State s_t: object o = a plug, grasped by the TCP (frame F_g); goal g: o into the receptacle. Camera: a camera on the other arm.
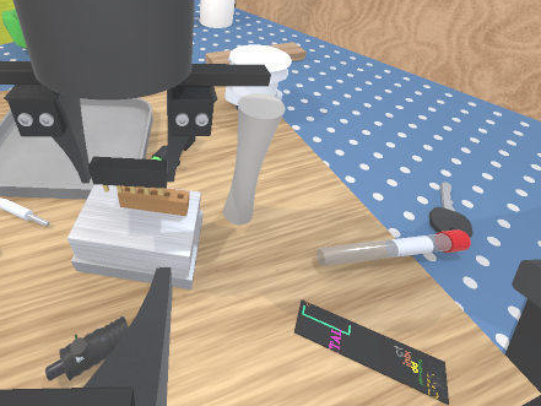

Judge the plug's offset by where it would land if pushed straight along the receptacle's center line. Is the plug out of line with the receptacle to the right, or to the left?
left
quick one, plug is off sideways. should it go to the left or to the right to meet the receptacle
to the right
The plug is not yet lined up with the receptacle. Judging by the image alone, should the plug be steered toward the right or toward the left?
Toward the right
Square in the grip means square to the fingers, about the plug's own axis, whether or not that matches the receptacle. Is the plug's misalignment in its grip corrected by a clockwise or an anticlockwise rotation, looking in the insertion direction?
Anticlockwise
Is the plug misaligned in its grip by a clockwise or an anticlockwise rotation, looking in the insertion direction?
Clockwise
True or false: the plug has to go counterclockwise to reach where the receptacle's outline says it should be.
False.
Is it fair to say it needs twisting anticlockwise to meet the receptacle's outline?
No
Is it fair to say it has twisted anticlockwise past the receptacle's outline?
Yes
